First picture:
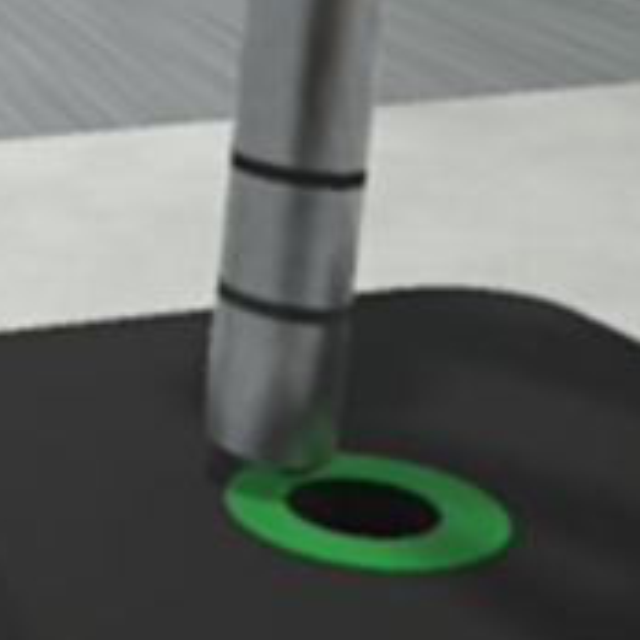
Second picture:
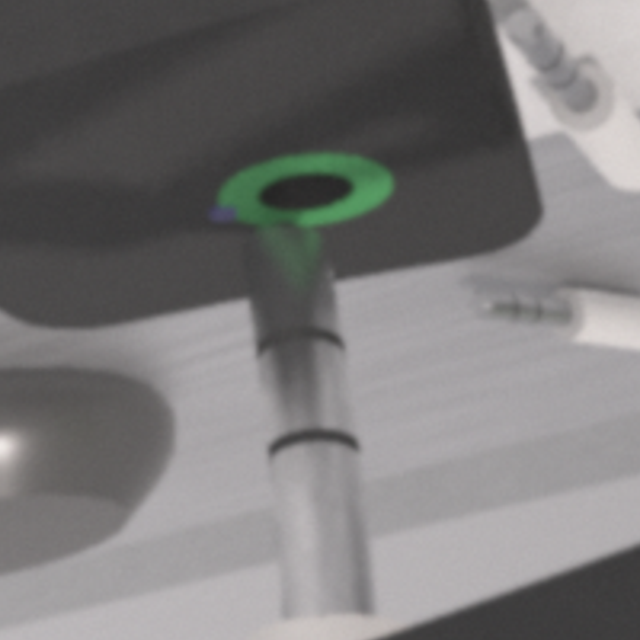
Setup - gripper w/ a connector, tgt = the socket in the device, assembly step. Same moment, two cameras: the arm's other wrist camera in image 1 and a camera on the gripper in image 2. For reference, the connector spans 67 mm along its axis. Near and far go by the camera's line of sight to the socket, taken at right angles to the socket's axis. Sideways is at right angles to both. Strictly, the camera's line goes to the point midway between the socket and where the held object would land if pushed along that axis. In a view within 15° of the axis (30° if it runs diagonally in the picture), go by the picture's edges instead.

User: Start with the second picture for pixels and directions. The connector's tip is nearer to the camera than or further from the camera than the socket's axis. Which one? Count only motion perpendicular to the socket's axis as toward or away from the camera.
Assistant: Further
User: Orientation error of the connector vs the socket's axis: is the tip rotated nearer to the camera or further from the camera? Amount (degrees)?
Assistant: Further, 11°
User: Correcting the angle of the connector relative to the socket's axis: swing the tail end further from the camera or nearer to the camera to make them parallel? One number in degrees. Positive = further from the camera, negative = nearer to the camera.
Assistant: 11
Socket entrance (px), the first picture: [361, 507]
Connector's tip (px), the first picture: [265, 456]
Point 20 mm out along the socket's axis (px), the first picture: [314, 146]
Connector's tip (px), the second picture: [282, 238]
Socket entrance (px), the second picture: [305, 192]
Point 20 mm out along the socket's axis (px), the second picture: [351, 474]
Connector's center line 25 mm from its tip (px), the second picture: [325, 569]
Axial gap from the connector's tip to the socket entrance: 1.7 mm
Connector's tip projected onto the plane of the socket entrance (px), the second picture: [278, 215]
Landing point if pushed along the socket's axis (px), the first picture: [269, 486]
